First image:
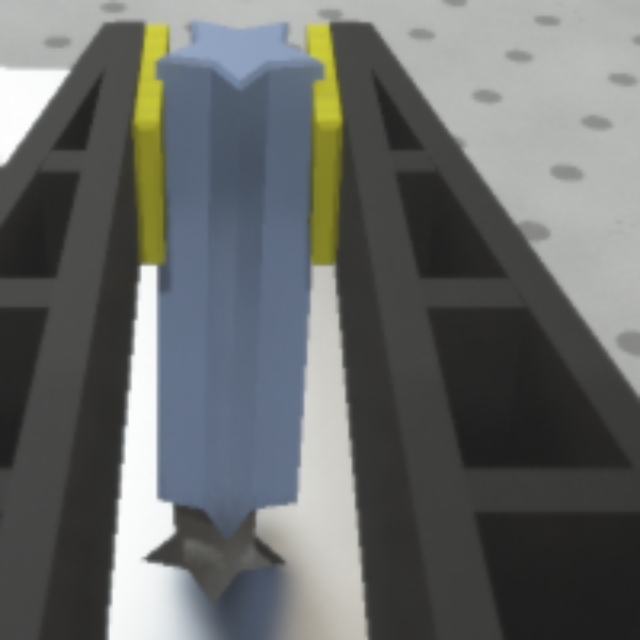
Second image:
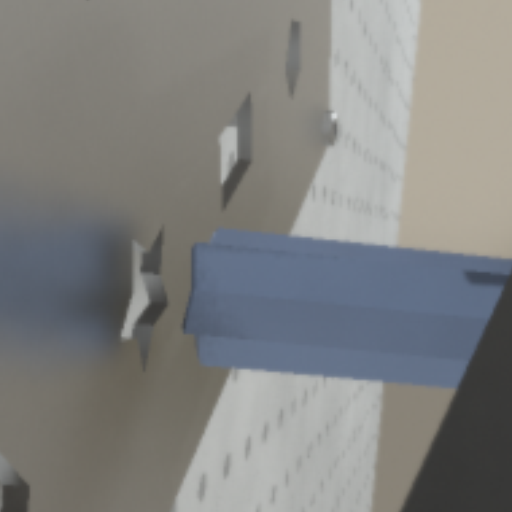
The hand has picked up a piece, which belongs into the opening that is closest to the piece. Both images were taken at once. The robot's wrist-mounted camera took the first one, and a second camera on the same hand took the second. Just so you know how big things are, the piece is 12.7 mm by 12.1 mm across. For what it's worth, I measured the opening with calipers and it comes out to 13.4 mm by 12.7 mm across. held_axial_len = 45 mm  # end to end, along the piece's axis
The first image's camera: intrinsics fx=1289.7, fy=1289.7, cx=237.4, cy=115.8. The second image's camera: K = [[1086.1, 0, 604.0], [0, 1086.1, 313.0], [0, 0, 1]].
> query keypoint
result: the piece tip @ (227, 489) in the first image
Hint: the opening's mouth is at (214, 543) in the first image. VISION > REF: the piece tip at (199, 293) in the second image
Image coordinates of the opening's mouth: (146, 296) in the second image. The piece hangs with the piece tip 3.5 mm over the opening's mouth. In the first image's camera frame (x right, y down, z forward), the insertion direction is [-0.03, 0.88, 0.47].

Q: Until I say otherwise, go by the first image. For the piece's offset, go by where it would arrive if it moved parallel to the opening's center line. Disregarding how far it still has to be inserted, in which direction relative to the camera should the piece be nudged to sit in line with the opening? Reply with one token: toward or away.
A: toward
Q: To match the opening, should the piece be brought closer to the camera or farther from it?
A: Closer
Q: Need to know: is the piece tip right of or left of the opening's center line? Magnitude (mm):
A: Right, 1.1 mm
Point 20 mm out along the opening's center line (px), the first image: (217, 369)
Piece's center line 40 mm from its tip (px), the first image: (238, 101)
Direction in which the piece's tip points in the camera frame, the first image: [-0.03, 0.88, 0.47]
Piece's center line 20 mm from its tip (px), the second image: (425, 315)
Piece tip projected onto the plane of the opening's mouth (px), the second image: (159, 289)
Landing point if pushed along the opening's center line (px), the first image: (226, 517)
